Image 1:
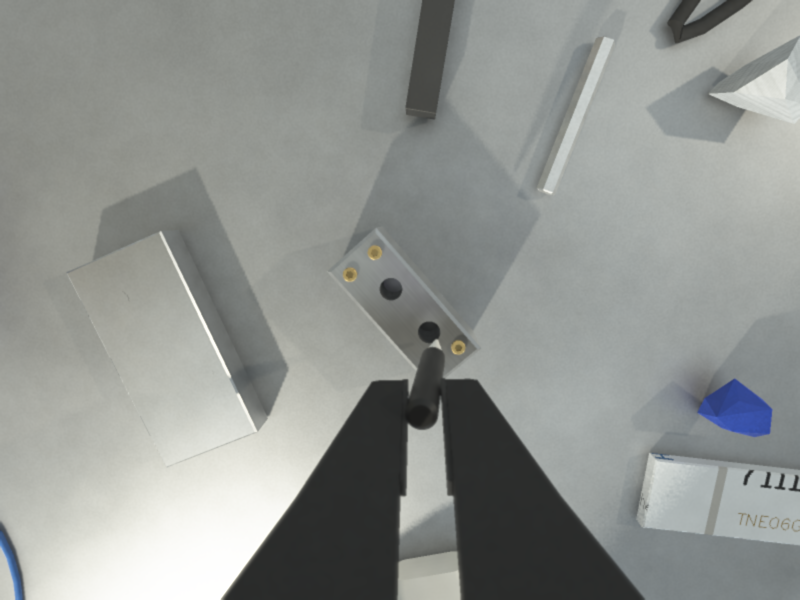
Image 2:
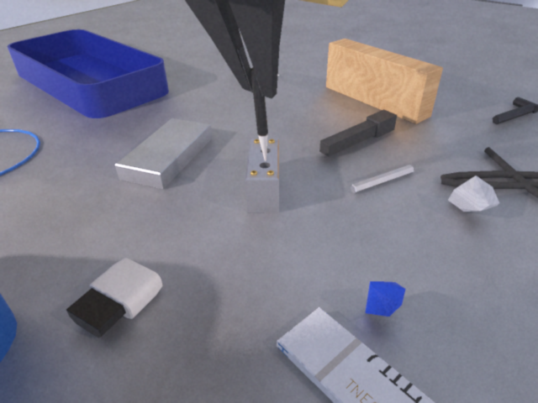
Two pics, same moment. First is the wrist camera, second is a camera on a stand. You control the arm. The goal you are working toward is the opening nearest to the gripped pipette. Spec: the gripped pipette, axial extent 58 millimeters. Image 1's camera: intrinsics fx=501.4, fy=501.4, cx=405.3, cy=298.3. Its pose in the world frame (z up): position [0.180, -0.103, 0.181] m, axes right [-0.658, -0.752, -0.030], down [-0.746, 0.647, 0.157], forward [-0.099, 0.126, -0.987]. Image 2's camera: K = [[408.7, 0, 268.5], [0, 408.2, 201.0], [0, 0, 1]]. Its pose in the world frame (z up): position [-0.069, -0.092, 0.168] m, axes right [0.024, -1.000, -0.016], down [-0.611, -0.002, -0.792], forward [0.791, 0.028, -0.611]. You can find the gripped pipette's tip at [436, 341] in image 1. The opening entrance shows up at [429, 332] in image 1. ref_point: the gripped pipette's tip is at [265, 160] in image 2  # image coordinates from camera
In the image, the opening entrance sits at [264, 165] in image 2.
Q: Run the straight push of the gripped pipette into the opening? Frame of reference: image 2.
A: No. Swing the gripped pipette's back end 3.8° right and 2.8° to the near side, pivoting on its tip. Shift the gripped pipette 2.6 mm to the far side. Then slide it straight in.
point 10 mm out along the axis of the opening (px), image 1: [429, 339]
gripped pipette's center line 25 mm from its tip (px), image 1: [431, 365]
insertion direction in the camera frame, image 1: [0.03, -0.16, 0.99]
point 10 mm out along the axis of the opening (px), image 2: [264, 151]
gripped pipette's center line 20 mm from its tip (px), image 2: [262, 130]
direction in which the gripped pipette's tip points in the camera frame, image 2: [0.08, 0.82, 0.57]
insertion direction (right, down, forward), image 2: [0.02, 0.79, 0.61]
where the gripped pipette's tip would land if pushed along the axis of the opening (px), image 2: [265, 167]
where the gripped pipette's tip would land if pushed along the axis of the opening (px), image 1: [436, 337]

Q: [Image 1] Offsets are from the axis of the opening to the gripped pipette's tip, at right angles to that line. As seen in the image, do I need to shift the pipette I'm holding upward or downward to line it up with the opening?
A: upward

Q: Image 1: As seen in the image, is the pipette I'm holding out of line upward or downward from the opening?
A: downward
